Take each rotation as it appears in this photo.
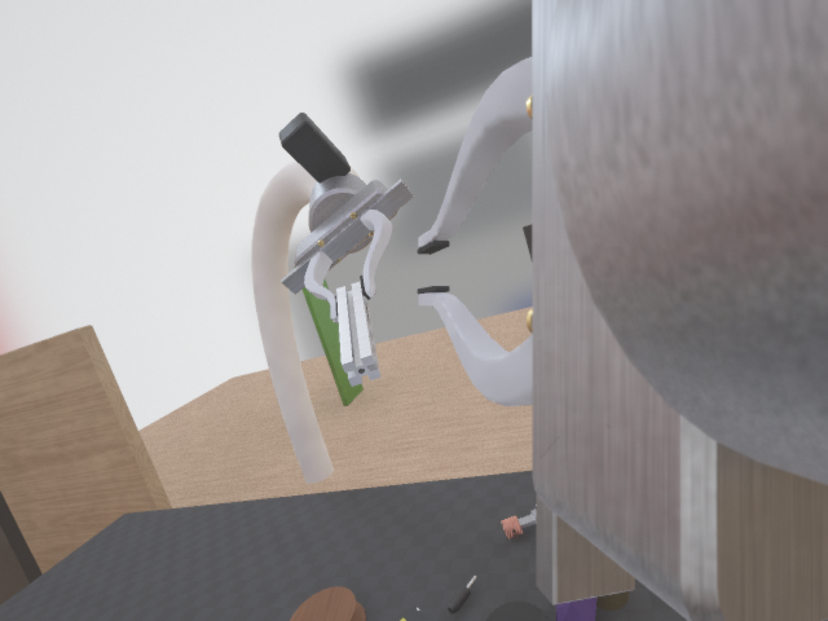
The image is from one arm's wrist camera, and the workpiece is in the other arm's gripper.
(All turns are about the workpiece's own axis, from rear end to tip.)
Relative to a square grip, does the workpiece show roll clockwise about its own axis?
Yes
